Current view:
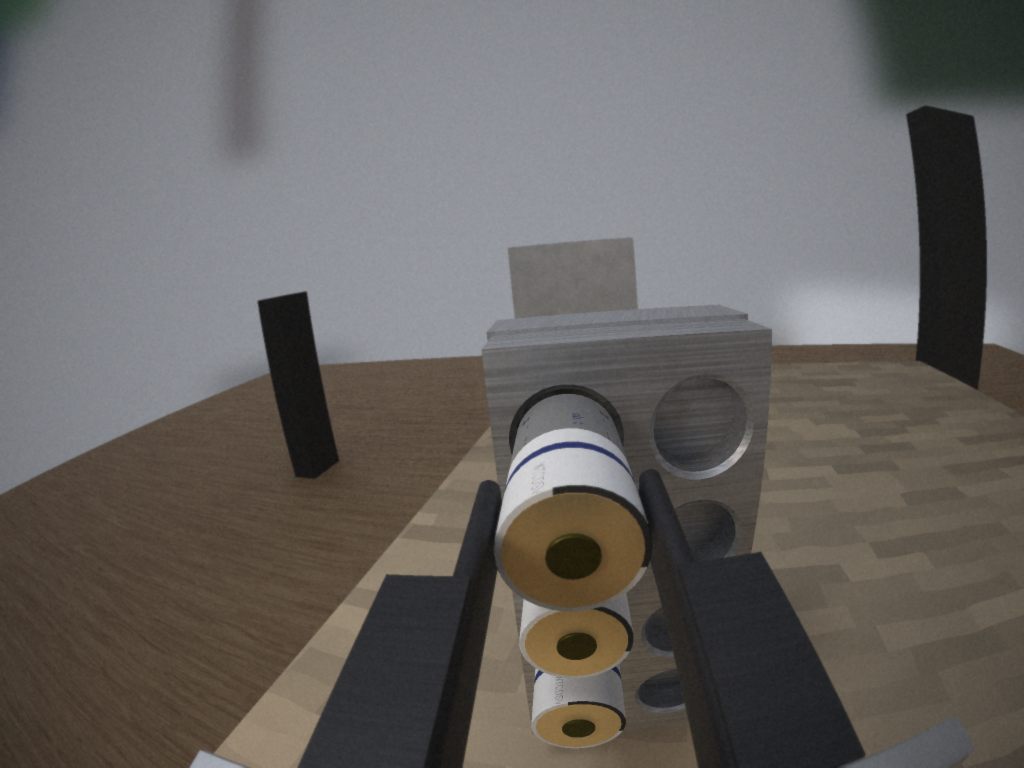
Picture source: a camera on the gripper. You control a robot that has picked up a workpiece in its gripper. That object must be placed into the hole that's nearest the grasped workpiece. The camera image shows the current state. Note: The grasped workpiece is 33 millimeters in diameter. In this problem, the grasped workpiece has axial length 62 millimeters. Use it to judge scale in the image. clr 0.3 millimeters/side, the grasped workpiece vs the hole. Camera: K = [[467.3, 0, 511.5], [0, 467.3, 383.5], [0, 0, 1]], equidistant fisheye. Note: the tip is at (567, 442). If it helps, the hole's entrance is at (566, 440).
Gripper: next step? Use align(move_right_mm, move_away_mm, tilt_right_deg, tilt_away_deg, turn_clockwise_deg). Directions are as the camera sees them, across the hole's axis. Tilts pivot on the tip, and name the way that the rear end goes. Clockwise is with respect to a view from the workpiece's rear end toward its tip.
align(-0.1, -0.3, 0, 0, 0)
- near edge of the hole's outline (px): (563, 390)
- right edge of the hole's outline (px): (617, 436)
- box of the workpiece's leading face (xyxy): [516, 393, 617, 487]
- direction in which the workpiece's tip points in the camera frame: [0.09, -0.27, 0.96]
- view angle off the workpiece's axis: 23°
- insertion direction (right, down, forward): [0.09, -0.27, 0.96]
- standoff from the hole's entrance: 1.2 mm
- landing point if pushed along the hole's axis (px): (566, 440)
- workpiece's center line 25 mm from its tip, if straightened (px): (569, 477)
